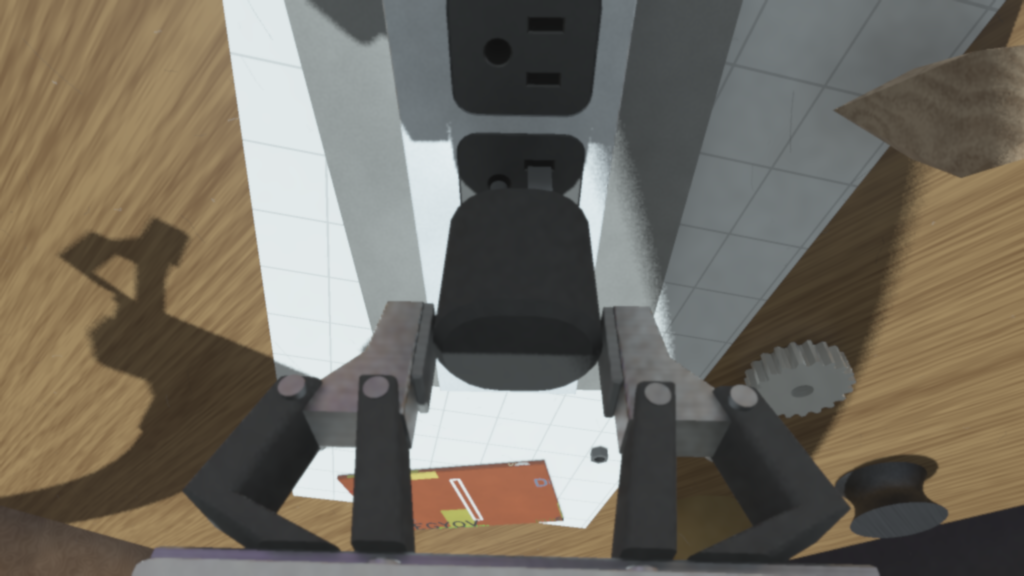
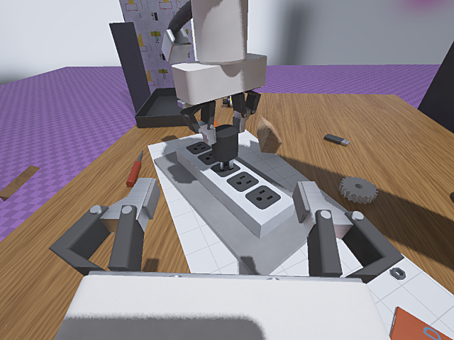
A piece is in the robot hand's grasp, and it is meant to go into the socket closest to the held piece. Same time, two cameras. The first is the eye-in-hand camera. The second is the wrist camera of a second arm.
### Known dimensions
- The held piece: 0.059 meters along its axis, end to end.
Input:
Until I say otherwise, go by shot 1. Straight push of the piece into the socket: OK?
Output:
Yes. It's lined up and straight, so guide it straight in.
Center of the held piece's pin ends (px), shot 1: [520, 187]
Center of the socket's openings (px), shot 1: [520, 184]
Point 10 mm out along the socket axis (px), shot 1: [519, 206]
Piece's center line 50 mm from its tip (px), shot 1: [517, 324]
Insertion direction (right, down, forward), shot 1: [0.02, -0.71, 0.70]
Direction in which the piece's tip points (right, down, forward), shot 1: [0.02, -0.72, 0.69]
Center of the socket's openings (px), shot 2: [225, 168]
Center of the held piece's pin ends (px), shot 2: [225, 167]
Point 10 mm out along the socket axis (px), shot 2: [225, 162]
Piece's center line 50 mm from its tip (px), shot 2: [224, 135]
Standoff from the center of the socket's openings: 1.3 mm
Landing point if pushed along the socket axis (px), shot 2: [225, 168]
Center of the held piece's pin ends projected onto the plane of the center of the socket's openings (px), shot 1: [520, 184]
